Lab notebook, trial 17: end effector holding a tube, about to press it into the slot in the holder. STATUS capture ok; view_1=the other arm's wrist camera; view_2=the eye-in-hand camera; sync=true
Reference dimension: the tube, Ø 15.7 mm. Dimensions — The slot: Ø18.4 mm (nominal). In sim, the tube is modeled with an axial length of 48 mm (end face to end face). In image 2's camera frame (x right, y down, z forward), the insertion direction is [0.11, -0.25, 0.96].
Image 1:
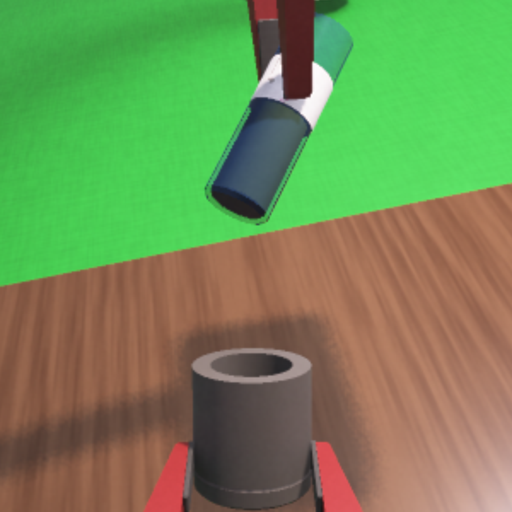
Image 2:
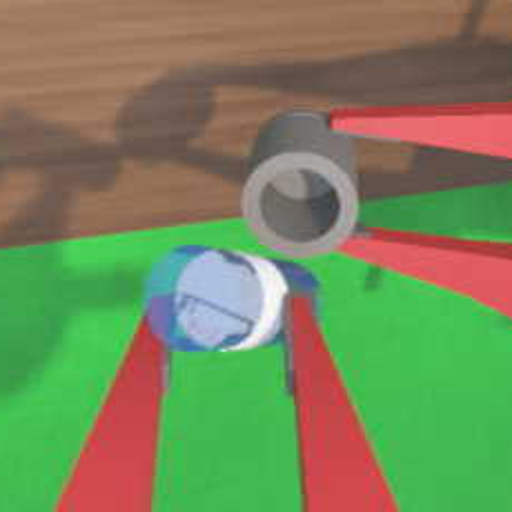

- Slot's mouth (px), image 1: (251, 364)
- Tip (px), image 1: (234, 208)
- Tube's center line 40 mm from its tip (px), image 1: (308, 62)
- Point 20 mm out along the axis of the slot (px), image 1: (250, 275)
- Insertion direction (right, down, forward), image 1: [0.01, 1.00, 0.10]
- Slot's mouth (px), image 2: (299, 205)
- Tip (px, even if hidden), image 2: (286, 302)
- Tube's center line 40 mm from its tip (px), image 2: (211, 298)
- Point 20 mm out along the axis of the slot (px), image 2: (296, 249)
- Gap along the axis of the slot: 34.8 mm
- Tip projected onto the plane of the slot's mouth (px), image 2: (293, 218)
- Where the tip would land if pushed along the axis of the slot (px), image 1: (235, 363)

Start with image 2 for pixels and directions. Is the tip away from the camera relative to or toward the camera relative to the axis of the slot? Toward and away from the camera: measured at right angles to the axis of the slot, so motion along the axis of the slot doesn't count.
Away

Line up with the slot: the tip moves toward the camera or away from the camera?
Toward

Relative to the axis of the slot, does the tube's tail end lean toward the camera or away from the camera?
Toward

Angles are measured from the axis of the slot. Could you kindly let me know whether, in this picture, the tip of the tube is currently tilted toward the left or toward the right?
The tip is tilted toward the right.

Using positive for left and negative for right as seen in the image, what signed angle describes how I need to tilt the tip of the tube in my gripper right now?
17°
